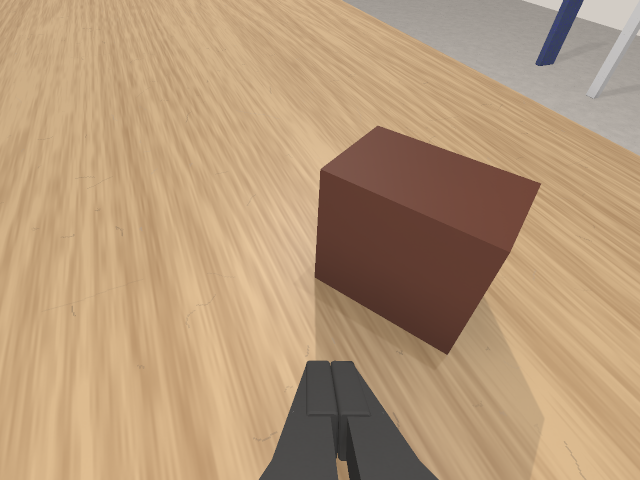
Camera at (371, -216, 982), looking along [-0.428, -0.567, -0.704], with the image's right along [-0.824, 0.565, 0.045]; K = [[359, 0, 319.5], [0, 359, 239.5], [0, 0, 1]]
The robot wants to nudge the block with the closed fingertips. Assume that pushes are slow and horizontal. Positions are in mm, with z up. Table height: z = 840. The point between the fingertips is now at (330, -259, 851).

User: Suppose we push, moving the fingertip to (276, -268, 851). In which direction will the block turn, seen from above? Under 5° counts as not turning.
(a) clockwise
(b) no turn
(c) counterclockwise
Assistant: c

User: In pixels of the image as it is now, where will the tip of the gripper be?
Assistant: (414, 297)

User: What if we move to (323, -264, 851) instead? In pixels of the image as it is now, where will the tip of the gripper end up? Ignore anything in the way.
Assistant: (338, 358)

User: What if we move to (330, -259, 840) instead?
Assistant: (327, 390)

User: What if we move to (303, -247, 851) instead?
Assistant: (403, 366)
